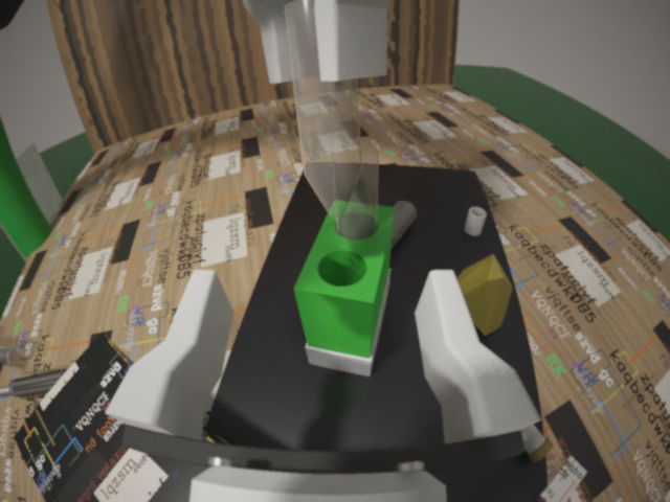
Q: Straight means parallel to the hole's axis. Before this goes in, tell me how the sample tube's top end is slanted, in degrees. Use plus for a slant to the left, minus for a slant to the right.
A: +2°
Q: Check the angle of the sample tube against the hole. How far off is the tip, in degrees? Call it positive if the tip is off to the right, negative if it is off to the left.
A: +2°
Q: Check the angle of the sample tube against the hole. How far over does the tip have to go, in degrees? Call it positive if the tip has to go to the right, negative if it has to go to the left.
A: -2°
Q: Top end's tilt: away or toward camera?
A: away
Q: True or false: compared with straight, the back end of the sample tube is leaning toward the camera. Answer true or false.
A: false
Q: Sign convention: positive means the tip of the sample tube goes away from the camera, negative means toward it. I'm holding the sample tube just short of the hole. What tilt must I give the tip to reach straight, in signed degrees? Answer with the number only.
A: 10
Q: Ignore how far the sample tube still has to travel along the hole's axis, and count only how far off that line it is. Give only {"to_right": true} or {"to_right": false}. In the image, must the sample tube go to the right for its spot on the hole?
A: {"to_right": true}
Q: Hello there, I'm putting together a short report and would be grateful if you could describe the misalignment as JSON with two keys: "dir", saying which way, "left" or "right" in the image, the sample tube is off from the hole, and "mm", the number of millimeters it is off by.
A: {"dir": "left", "mm": 0.9}
